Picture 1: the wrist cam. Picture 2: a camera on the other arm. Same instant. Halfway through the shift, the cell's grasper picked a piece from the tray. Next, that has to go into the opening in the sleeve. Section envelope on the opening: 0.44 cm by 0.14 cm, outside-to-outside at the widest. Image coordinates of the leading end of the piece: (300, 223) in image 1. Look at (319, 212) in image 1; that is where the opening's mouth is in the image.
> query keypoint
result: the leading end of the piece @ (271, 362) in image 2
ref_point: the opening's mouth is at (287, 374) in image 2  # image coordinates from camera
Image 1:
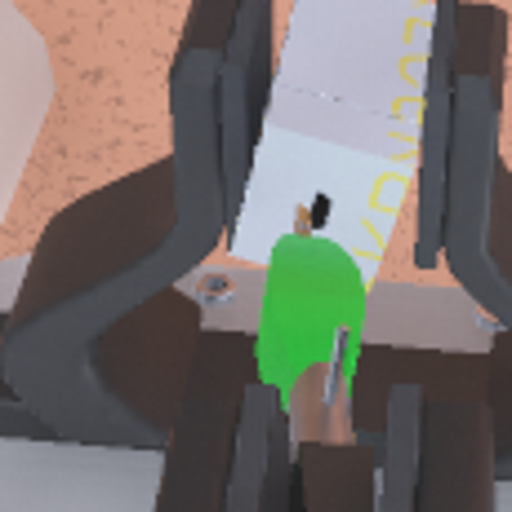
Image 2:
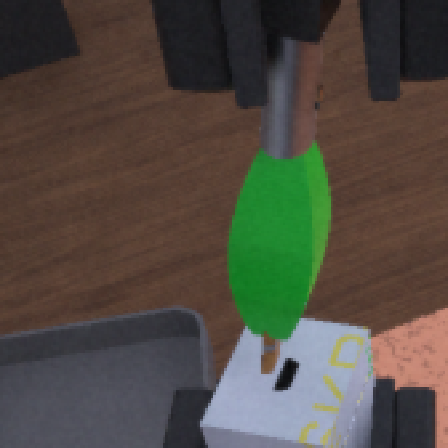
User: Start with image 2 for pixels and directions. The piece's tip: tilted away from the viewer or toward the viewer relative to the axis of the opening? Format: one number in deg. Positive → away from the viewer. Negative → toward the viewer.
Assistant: -7

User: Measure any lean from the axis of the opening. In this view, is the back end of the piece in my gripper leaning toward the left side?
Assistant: No

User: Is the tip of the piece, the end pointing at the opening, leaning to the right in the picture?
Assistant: No

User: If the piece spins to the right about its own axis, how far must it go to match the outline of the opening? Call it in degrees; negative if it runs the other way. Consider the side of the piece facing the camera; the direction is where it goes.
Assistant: -5

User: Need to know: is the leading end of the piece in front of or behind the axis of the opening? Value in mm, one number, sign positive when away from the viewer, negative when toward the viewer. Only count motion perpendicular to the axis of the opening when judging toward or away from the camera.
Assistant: 0.5

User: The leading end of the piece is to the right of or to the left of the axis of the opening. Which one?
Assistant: left

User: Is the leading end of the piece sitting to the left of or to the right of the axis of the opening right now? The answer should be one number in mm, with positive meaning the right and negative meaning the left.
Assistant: -1.4
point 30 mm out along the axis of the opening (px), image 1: (268, 470)
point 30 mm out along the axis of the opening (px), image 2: (235, 132)
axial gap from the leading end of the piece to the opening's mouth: 1.8 mm
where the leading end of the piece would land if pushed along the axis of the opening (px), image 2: (273, 374)
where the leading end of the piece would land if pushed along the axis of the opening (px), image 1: (303, 209)
